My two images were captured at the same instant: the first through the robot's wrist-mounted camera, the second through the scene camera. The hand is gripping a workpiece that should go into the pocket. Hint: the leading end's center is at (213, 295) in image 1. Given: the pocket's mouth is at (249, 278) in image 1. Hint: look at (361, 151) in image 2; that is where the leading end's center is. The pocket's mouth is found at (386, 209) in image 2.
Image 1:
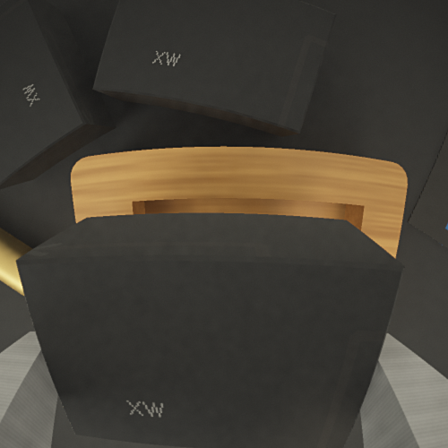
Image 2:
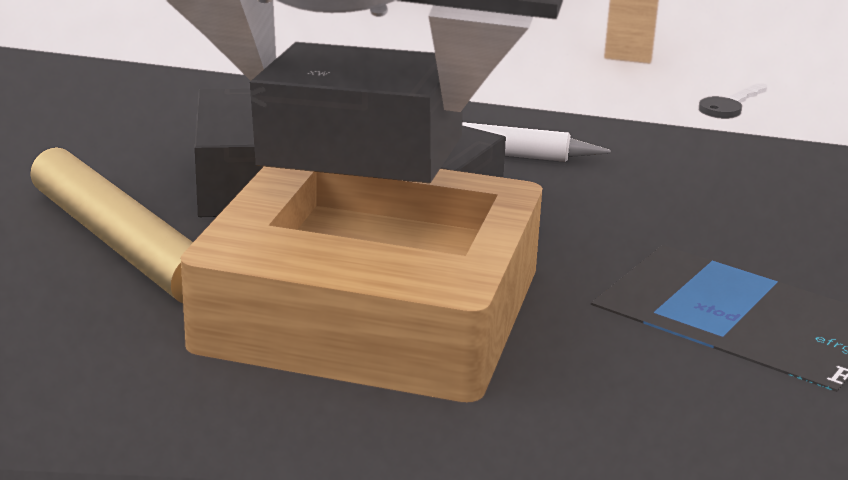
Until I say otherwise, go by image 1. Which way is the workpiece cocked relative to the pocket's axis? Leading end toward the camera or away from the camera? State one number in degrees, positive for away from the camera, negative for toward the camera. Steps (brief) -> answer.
If it were straight, the workpiece would be seen about 26° from end-on
It's seen about 26° from end-on
Its rear end leans 26 - 26 = 0°
Final answer: 0
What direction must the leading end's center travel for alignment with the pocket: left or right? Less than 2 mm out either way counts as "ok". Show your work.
Leading end at (213, 295), pocket at (249, 278)
Gap along the axis ≈ 18.1 mm
Pushed straight in, it lands at (215, 267)
Its miss has a component of 33.1 px left
Scale that way ≈ 3.46 px/mm
Offset = 33.1 / 3.46 = 9.6 mm
Final answer: right
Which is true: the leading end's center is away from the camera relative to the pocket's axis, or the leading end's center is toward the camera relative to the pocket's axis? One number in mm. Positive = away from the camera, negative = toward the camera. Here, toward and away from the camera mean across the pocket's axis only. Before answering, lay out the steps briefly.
Image 1: leading end at (213, 295), pocket at (249, 278)
Image 2: leading end at (361, 151), pocket at (386, 209)
Let g be the gap along the axis, d the offset away from image 1's camera, and s the offset to the right in image 1
s ≈ -9.6 mm
In image 1 it looks 2.4 mm out along the axis: 0.4 g + 0.91 d + 0.12 s = 2.4
In image 2 it looks 18.8 mm out along the axis: 0.9 g - 0.43 d - 0.08 s = 18.8
Solving: g = 18.1 mm, d = -4.1 mm
Final answer: -4.1
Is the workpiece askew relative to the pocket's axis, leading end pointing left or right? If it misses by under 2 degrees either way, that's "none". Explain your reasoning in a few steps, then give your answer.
Leading end at (213, 295)
20 mm back along its center line: (206, 344)
If it were straight, that would be at (211, 344)
The difference has a component of 5.0 px left
At about 5.46 px/mm, that's 5.0 / 5.46 = 0.9 mm
Its rear end leans asin(0.9 / 20) = 3° that way, so its leading end points right
Final answer: right
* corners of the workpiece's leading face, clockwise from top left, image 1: (90, 219), (342, 221), (318, 362), (114, 355)
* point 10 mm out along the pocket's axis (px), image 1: (252, 293)
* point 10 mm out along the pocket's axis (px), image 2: (387, 181)
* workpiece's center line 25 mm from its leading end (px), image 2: (358, 78)
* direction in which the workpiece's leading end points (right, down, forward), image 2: [0.01, 0.89, 0.45]
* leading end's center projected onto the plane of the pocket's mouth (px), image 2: (360, 201)
